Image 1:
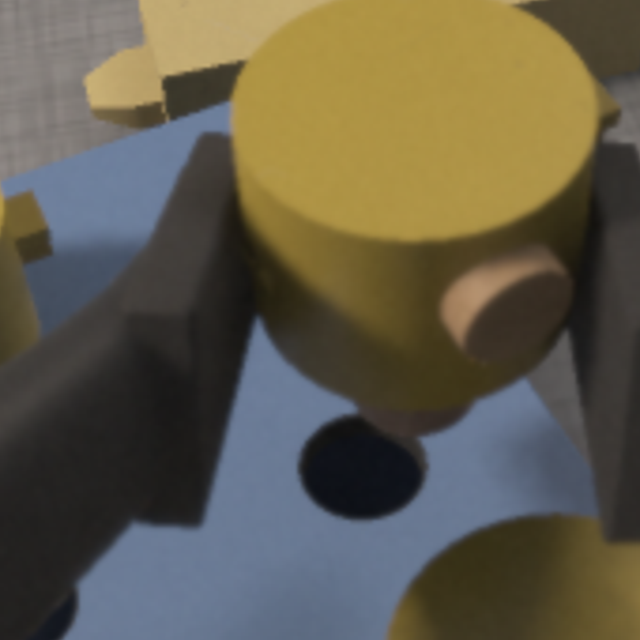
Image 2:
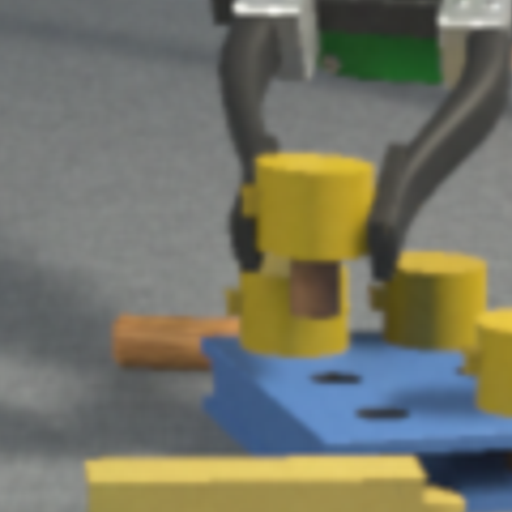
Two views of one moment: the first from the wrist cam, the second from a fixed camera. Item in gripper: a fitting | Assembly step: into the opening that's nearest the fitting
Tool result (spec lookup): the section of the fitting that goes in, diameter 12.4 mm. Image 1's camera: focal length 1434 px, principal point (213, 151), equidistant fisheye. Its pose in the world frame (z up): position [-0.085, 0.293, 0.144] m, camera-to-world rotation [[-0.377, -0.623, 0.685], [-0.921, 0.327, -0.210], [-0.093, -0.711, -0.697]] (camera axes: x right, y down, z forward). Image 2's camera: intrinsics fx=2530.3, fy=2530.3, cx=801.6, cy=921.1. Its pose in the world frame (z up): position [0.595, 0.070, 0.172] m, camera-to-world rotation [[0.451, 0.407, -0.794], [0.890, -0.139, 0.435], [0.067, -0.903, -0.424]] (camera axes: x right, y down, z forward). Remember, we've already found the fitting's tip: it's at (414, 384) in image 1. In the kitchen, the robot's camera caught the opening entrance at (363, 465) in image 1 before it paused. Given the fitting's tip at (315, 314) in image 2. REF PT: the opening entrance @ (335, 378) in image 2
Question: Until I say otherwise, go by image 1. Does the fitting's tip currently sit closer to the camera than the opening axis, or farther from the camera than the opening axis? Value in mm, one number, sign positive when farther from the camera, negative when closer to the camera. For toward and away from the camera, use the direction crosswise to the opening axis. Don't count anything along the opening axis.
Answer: -0.9
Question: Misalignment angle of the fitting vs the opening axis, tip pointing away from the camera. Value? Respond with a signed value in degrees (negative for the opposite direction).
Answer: 1
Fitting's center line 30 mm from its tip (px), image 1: (414, 159)
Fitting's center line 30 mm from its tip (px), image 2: (315, 189)
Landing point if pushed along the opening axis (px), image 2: (316, 376)
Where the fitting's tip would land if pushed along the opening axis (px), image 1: (412, 472)
